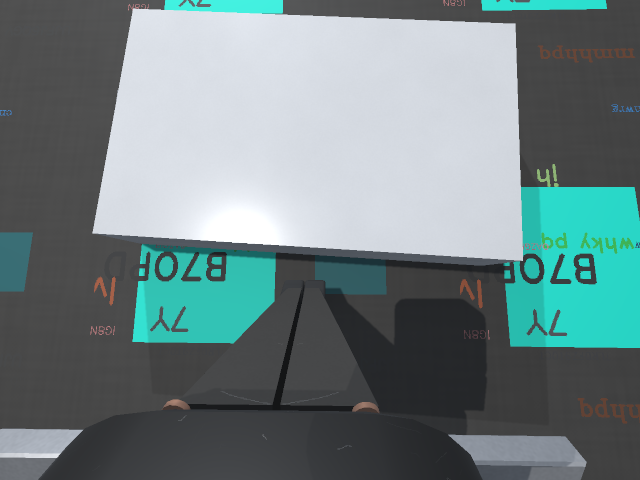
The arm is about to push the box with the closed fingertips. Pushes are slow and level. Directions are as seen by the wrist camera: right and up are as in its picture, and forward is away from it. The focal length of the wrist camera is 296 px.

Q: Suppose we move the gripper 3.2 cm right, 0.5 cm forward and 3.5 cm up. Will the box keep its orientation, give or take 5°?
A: No

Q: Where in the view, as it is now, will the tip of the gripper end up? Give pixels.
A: (370, 216)
